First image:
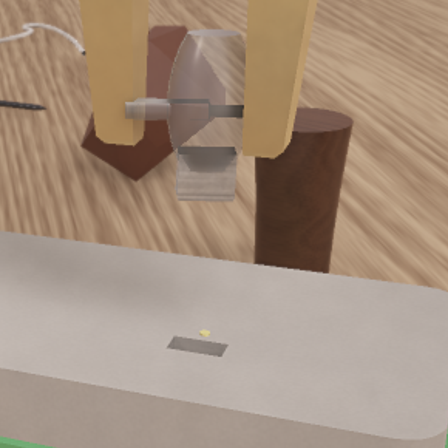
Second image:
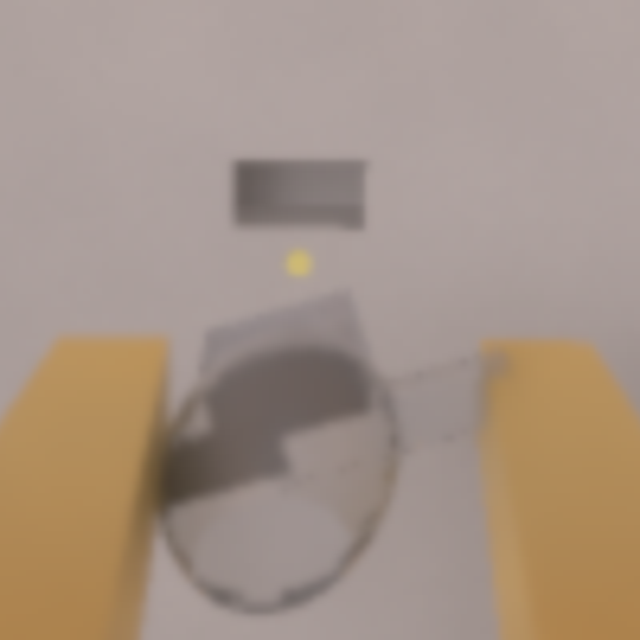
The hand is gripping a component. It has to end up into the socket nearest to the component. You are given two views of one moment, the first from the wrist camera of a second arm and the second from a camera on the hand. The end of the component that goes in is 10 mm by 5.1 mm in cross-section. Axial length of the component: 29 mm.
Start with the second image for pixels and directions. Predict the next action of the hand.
Turn the component 18° clockwise, as seen from its rear end. Then guide it straight in.
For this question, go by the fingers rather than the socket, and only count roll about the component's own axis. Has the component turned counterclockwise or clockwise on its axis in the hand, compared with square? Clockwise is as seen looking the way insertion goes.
Counterclockwise
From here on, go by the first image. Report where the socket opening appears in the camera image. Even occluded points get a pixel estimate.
(197, 346)
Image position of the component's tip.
(204, 196)
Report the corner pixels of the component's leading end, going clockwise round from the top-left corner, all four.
(176, 191), (230, 192), (232, 201), (178, 200)
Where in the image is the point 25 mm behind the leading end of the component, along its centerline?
(212, 56)
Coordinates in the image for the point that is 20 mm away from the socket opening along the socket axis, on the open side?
(202, 246)
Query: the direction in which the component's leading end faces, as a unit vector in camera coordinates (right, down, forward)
[0.01, 0.93, 0.37]
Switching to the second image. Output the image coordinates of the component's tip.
(289, 342)
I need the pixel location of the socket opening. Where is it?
(299, 194)
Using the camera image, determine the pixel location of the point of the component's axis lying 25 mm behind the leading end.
(274, 520)
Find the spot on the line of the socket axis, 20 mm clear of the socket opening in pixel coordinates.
(293, 288)
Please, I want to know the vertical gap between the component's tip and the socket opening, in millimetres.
29.5 mm
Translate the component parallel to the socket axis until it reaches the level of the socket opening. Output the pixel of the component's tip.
(300, 194)
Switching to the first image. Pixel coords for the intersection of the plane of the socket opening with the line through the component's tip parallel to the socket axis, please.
(197, 346)
